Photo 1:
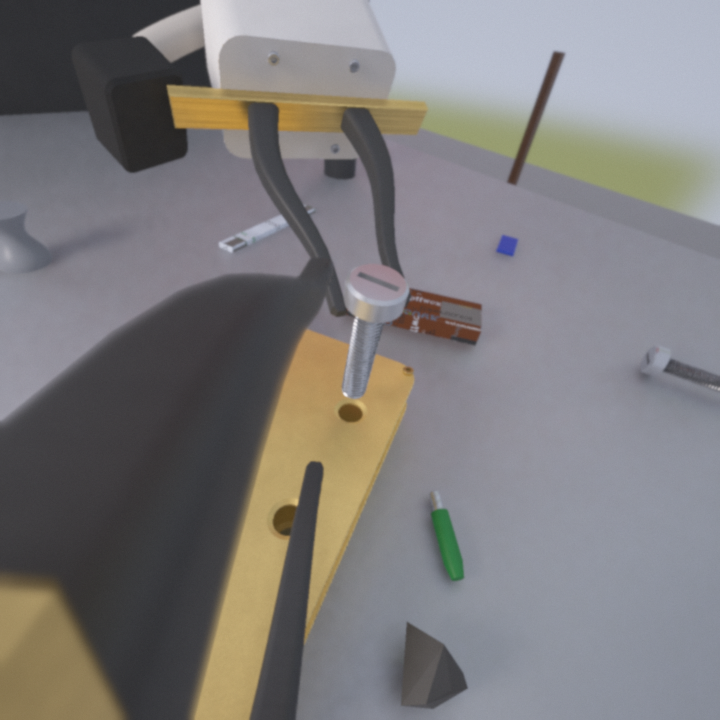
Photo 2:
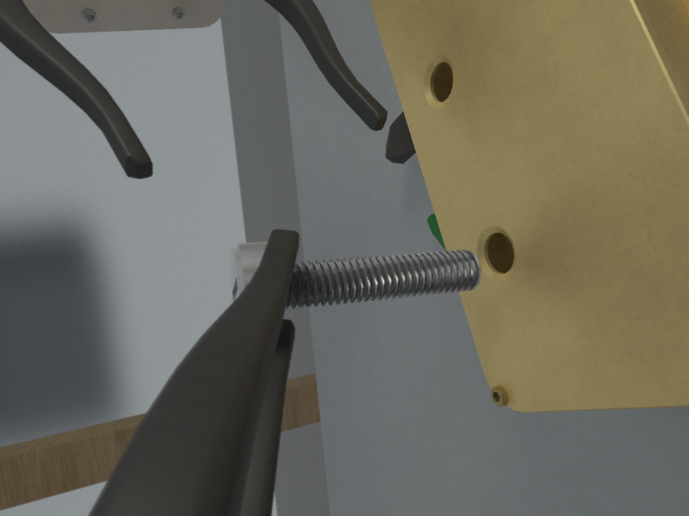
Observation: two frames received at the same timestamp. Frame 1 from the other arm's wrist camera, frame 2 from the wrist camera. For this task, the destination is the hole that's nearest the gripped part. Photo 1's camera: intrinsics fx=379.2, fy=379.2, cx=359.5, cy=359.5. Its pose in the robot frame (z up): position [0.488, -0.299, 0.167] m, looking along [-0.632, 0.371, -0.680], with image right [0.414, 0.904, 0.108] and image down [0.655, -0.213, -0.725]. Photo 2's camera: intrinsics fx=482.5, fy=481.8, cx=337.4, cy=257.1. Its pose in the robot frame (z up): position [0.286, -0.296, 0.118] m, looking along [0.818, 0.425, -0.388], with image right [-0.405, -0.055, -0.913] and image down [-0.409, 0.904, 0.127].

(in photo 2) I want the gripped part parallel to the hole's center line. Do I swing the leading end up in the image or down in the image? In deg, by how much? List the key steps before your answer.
Leading end at [470, 269]
50 mm back along its center line: [296, 285]
If it were straight, that would be at [303, 298]
The difference has a component of 13.8 px up in the image
At about 4.06 px/mm, that's 13.8 / 4.06 = 3.4 mm
Its back end leans asin(3.4 / 50) = 4° that way, so its leading end points down in the image
Answer: up, 4°

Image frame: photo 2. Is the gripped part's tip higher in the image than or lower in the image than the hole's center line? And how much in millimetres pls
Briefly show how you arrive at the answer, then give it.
Leading end at [470, 269], hole at [495, 253]
Gap along the axis ≈ 11.5 mm
Pushed straight in, it lands at [502, 264]
Its miss has a component of 11.5 px down in the image
Scale that way ≈ 3.41 px/mm
Offset = 11.5 / 3.41 = 3.4 mm
Answer: lower, 3.4 mm

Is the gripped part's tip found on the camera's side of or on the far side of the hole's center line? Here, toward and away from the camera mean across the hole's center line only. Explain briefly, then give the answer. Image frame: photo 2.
Photo 2: leading end at [470, 269], hole at [495, 253]
Photo 1: leading end at [353, 389], hole at [350, 411]
Let g be the gap along the axis, d the offset away from photo 2's camera, and s the offset downward in photo 2
s ≈ 3.4 mm
In photo 2 it looks 7.3 mm out along the axis: 0.76 g + 0.65 d - 0.01 s = 7.3
In photo 1 it looks 10.4 mm out along the axis: 0.63 g - 0.37 d + 0.68 s = 10.4
Solving: g = 11.5 mm, d = -2.2 mm
Answer: camera's side

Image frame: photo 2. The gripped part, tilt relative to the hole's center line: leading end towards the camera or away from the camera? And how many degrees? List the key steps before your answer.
Leading end at [470, 269]
50 mm back along its center line: [296, 285]
If it were straight, that would be at [303, 298]
The difference has a component of 5.9 px away from the camera
At about 1.24 px/mm, that's 5.9 / 1.24 = 4.8 mm
Its back end leans asin(4.8 / 50) = 6° that way, so its leading end points towards the camera
Answer: towards, 6°
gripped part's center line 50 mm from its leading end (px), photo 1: [371, 313]
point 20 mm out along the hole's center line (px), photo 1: [354, 383]
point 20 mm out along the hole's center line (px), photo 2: [438, 262]
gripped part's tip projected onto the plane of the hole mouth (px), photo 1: [351, 404]
